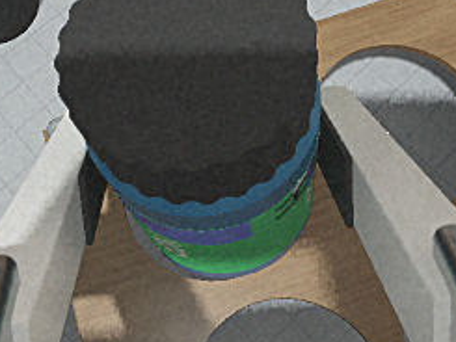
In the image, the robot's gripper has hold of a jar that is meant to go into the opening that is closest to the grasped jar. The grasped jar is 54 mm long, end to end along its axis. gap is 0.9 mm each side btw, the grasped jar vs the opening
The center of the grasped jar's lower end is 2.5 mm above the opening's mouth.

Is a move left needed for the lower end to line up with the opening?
yes
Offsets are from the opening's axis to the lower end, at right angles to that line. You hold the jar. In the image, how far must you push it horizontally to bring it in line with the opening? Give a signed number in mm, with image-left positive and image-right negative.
+2.4 mm
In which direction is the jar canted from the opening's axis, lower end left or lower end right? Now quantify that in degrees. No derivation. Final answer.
right, 5.1°
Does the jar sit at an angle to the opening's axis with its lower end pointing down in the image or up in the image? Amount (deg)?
down, 3.4°
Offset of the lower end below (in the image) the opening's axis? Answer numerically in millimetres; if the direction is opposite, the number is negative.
1.3
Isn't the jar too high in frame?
No
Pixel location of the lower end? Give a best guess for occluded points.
[224, 190]
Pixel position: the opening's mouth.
[211, 186]
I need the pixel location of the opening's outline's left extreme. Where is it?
[122, 188]
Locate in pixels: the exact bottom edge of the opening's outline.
[213, 281]
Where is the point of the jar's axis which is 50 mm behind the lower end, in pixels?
[187, 61]
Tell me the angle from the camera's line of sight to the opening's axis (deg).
14.5°
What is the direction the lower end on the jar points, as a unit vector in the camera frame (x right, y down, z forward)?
[0.14, 0.49, 0.86]
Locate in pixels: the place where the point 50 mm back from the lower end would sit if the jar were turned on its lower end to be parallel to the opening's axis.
[226, 82]
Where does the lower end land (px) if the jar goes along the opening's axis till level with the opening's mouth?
[224, 193]
